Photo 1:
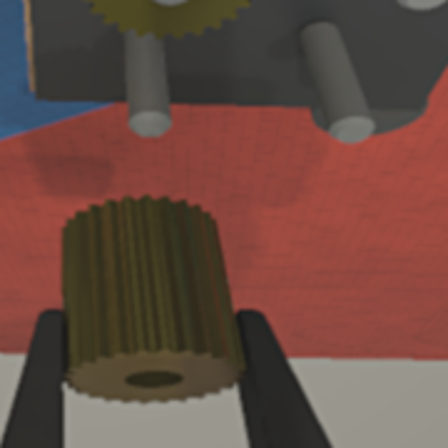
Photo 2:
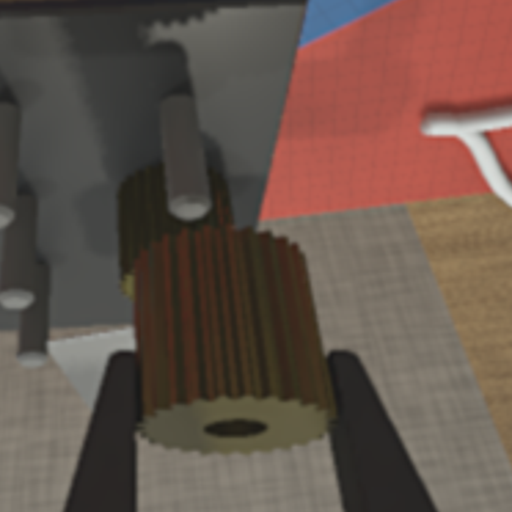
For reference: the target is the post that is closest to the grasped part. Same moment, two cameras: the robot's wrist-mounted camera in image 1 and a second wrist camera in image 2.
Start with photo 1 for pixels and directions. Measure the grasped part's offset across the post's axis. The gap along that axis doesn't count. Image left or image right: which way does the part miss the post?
Image left
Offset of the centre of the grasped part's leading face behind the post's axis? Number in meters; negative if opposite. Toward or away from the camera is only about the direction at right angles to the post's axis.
0.009
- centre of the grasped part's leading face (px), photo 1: (138, 232)
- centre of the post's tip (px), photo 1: (150, 128)
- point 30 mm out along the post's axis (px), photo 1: (166, 318)
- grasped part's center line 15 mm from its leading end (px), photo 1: (148, 332)
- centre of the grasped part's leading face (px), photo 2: (219, 266)
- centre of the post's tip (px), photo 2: (190, 211)
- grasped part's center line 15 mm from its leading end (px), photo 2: (230, 376)
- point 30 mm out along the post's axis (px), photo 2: (215, 408)
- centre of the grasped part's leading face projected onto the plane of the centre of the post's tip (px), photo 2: (206, 182)
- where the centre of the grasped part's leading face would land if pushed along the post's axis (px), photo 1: (133, 156)
